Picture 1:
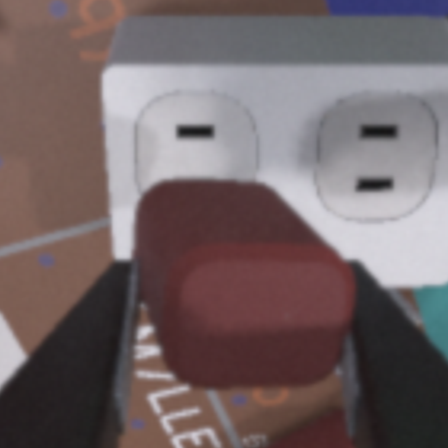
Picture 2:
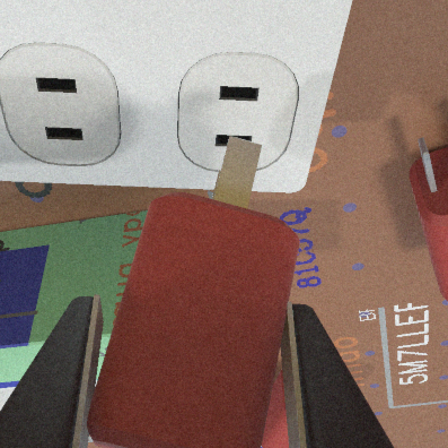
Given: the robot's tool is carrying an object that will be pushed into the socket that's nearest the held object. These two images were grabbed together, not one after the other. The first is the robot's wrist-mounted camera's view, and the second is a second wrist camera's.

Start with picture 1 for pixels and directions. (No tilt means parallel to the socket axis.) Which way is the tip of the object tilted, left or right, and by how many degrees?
Left, 10 degrees
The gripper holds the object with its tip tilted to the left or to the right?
The tip is tilted to the left.
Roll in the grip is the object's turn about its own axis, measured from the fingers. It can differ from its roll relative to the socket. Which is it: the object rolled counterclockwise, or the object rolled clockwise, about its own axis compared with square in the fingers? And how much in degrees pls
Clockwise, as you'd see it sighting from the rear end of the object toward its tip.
Clockwise, 5°
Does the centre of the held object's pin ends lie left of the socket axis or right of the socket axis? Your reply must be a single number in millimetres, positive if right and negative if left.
0.4
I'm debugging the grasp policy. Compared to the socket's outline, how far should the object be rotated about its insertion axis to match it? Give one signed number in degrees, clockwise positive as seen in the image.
-7°
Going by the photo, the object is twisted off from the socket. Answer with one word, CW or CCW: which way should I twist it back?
CCW
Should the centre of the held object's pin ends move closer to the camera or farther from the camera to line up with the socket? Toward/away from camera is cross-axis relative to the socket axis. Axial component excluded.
Closer
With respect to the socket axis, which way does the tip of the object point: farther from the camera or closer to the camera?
Farther
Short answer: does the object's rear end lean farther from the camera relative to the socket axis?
No
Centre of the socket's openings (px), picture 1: x=195, y=159
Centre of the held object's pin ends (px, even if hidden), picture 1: x=194, y=214
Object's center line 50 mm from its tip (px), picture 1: x=249, y=302
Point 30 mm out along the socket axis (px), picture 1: x=190, y=239
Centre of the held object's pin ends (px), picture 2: x=239, y=158
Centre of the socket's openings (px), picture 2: x=236, y=118
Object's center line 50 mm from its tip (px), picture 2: x=178, y=408
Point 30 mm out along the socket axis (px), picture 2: x=240, y=218
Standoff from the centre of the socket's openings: 16.7 mm
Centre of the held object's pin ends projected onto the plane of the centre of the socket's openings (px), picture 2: x=236, y=106
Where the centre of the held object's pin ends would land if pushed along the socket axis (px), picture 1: x=196, y=172
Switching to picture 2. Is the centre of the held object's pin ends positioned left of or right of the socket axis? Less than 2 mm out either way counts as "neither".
neither
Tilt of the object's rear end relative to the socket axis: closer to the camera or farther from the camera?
Farther
